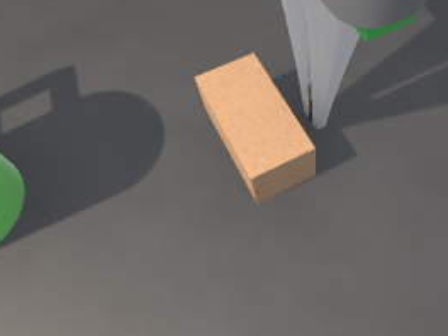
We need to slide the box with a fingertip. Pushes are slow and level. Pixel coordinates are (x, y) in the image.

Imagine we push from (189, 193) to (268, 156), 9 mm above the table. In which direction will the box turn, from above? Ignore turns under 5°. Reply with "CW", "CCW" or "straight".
CCW
